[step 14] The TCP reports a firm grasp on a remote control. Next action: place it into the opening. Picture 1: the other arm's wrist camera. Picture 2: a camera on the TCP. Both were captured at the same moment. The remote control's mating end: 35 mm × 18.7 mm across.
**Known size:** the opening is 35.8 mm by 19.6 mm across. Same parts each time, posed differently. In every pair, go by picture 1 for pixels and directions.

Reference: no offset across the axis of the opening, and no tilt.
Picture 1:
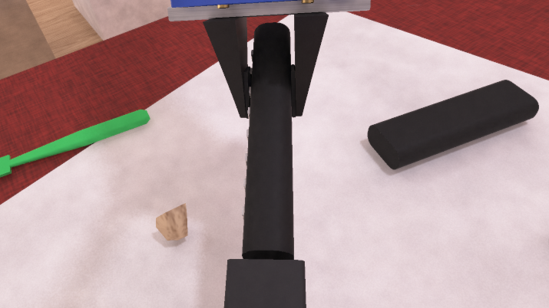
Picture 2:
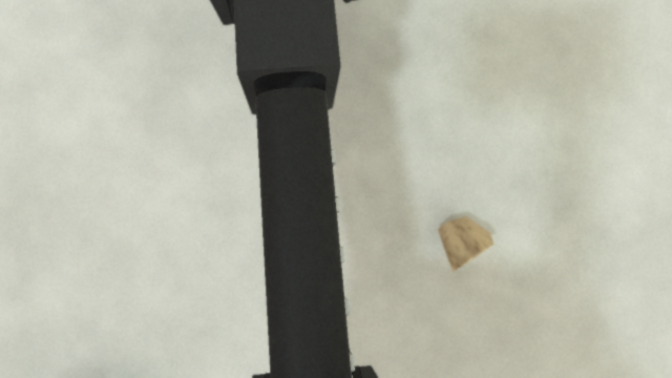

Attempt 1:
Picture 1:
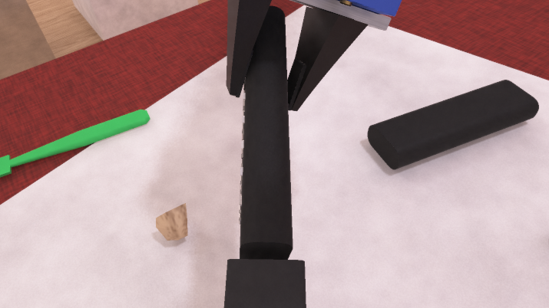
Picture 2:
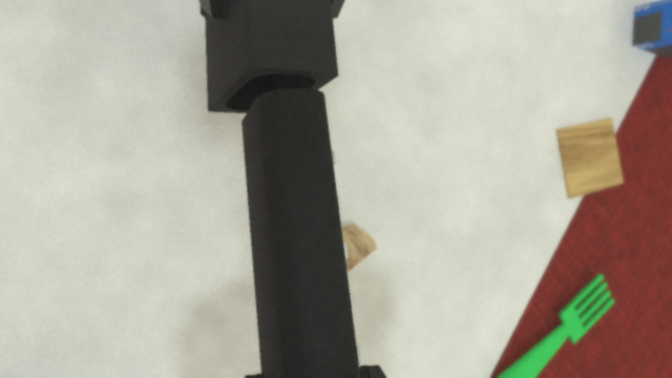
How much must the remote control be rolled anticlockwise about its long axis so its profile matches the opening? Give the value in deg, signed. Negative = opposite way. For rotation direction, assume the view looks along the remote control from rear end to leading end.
-8
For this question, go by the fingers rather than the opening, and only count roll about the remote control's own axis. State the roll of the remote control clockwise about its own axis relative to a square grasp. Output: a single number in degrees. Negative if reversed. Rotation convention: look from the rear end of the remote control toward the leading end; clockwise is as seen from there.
17
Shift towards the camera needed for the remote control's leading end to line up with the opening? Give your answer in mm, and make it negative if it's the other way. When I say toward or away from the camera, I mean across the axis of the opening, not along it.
-4.9
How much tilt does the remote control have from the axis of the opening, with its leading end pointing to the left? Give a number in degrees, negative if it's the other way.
-1
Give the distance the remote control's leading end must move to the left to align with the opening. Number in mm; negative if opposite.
-1.9
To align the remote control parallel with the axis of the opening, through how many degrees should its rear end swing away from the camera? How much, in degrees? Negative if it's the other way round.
2
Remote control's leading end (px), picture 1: x=264, y=255
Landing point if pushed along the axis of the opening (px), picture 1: x=264, y=271
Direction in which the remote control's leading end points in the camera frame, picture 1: [-0.02, 0.87, -0.50]

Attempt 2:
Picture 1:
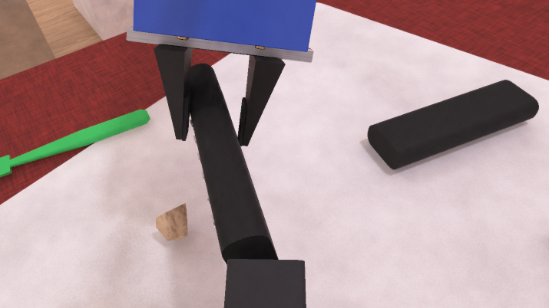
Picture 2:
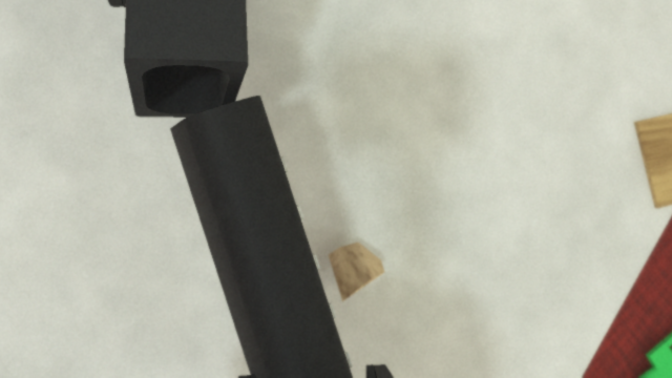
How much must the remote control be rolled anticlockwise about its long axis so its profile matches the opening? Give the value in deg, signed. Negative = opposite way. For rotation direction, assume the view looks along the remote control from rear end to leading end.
6
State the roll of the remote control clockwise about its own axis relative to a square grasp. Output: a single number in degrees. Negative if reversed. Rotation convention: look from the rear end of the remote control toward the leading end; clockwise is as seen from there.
22
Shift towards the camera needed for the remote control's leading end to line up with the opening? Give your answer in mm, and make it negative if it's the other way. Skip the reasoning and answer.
0.7
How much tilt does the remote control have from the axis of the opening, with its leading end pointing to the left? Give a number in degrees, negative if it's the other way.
-17
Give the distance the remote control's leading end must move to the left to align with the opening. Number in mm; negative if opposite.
-6.5
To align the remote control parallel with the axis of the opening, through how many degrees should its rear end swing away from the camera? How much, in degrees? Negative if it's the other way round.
-14
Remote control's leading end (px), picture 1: x=252, y=260
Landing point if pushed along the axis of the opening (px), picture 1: x=252, y=274
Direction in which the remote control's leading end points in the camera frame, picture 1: [0.24, 0.68, -0.70]

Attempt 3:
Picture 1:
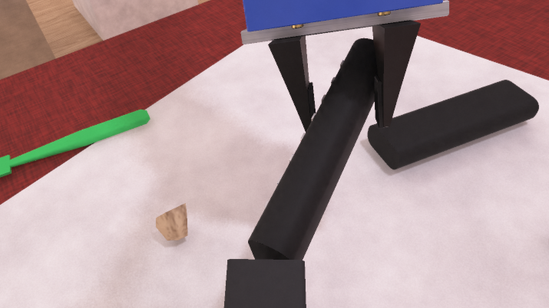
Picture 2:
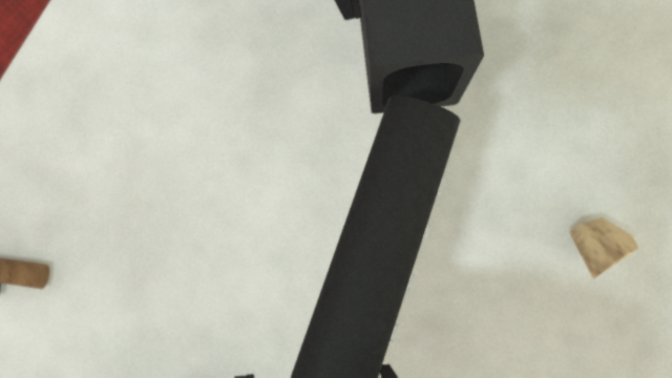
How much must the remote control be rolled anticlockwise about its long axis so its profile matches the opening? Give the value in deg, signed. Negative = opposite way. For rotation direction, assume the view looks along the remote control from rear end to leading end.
2
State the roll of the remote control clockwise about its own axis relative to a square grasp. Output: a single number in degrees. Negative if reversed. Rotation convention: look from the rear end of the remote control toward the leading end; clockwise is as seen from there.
-6
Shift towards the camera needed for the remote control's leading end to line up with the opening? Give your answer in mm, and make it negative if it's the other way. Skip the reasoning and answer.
5.9
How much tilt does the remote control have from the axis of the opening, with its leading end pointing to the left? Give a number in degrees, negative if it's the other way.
25
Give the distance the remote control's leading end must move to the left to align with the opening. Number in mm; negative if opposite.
0.9
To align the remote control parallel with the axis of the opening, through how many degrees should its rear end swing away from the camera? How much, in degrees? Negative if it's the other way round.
1
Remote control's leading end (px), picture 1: x=271, y=260
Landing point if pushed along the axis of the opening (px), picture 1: x=271, y=278
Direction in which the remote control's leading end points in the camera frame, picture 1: [-0.47, 0.77, -0.44]

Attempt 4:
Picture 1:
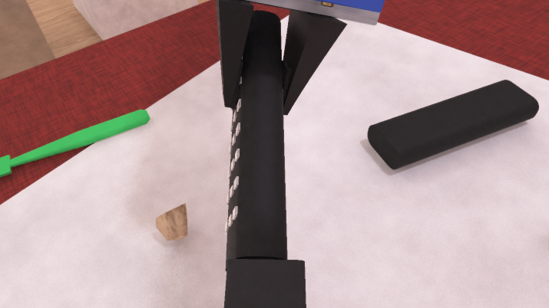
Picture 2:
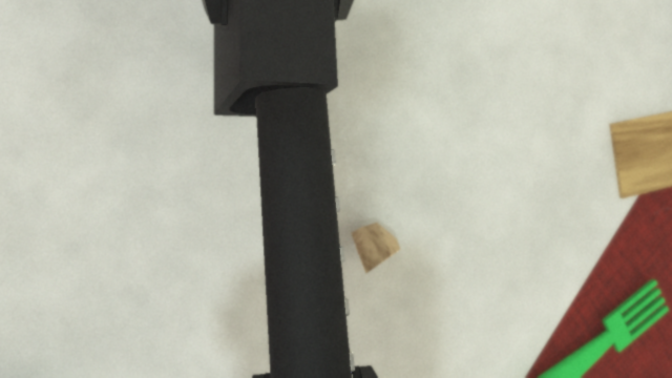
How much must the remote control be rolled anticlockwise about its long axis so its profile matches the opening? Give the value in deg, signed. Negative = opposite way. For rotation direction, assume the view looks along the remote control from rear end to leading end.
-18
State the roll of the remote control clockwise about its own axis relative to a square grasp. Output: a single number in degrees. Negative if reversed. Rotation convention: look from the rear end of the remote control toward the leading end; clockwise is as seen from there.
0
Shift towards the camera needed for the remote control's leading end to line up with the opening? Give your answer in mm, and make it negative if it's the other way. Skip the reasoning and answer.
-3.1
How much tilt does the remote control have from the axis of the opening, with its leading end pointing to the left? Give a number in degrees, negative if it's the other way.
-1
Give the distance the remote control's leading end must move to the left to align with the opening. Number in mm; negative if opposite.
-5.6
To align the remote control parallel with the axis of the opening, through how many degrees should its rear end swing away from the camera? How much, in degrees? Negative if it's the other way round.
3
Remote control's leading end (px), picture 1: x=254, y=266
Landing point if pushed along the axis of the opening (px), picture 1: x=254, y=272
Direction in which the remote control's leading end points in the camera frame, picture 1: [-0.02, 0.88, -0.48]

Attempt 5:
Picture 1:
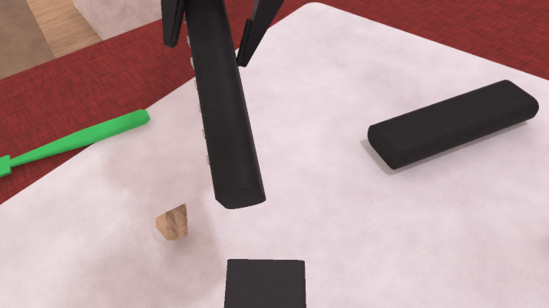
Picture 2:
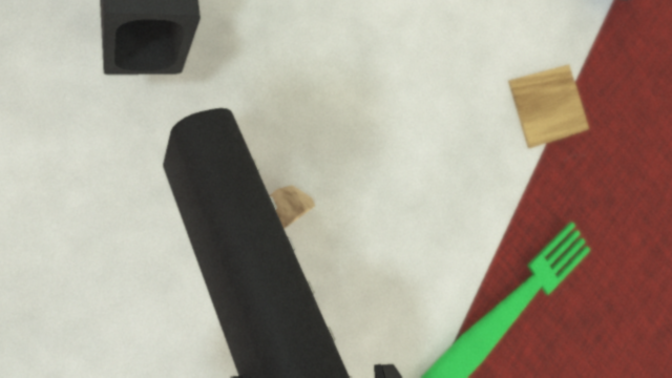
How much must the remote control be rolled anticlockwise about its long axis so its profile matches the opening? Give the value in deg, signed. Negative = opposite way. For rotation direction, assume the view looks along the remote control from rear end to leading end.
3
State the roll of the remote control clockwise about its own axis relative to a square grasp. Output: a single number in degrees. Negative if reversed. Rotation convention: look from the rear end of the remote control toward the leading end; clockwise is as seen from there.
21
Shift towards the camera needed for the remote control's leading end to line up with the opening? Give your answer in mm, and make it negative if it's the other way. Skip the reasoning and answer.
1.3
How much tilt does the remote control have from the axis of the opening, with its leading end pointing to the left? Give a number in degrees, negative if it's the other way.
-13
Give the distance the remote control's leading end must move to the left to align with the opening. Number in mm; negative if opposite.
-11.8
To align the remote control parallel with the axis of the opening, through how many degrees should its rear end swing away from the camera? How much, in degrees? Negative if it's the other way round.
11
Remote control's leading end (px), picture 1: x=242, y=199
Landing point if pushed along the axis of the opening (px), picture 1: x=237, y=274
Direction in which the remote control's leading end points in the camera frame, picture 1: [0.19, 0.92, -0.35]
